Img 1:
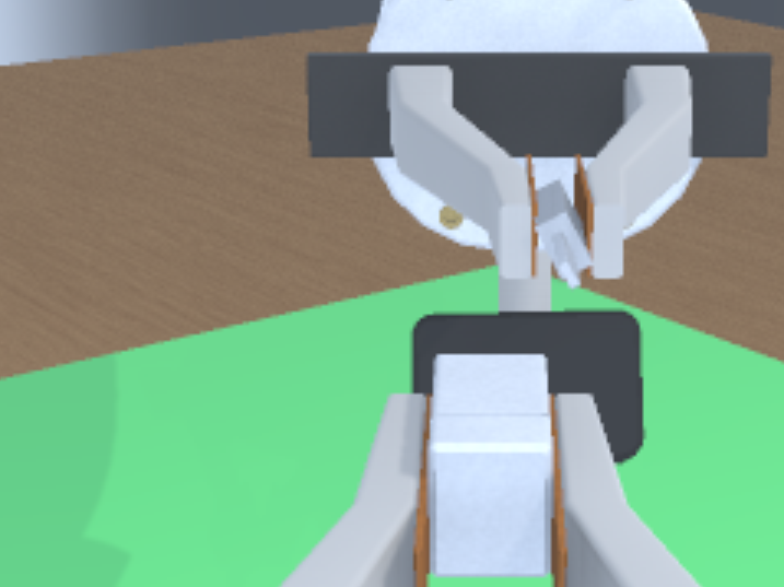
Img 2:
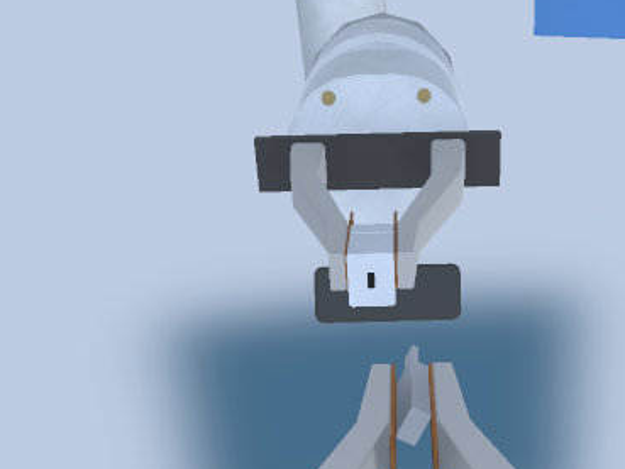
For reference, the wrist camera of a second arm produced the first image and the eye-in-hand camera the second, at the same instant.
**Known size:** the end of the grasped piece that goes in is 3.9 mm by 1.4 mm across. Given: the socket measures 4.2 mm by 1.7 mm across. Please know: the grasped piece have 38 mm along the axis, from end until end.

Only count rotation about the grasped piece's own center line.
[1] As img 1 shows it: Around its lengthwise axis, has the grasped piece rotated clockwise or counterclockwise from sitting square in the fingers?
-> Counterclockwise
